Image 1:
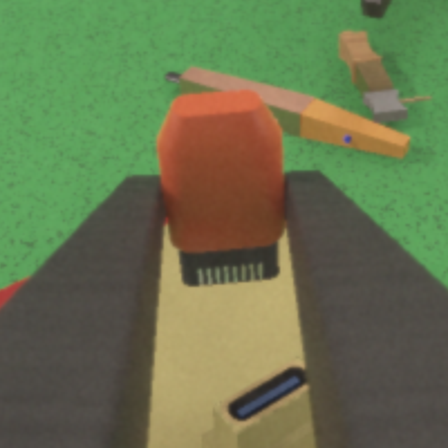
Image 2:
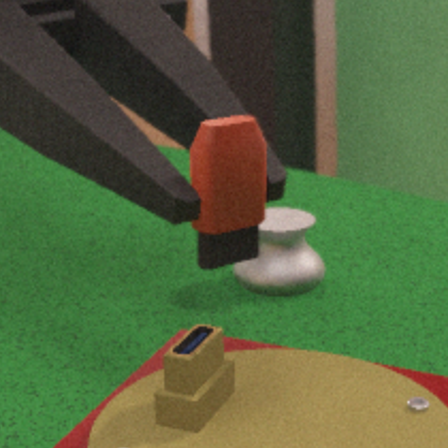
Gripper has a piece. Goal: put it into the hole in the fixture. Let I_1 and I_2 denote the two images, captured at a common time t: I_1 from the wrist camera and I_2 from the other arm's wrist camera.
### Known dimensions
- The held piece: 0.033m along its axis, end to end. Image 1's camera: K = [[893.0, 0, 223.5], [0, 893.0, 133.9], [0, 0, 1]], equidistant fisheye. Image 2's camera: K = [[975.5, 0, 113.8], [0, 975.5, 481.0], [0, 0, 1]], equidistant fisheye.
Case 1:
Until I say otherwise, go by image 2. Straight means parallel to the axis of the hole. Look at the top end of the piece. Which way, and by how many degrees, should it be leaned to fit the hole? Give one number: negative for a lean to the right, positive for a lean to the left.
+2°
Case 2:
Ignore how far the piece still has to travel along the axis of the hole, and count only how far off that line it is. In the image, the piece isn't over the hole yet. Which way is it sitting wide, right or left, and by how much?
Right, 9 mm
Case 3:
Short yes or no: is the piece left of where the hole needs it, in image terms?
No
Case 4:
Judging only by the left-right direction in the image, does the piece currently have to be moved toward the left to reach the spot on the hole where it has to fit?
Yes
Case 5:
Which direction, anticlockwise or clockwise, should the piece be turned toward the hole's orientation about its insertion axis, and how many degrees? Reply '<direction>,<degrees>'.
anticlockwise,31
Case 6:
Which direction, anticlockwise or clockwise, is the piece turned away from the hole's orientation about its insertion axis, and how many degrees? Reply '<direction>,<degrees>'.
clockwise,31
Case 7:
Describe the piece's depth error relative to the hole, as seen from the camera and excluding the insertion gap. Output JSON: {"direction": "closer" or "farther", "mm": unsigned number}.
{"direction": "closer", "mm": 4}
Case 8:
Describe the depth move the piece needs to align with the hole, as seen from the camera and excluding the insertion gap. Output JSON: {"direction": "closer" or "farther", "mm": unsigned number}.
{"direction": "farther", "mm": 4}
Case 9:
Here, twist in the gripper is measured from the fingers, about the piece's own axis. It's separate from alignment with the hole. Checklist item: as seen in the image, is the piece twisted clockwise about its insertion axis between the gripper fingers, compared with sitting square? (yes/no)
No
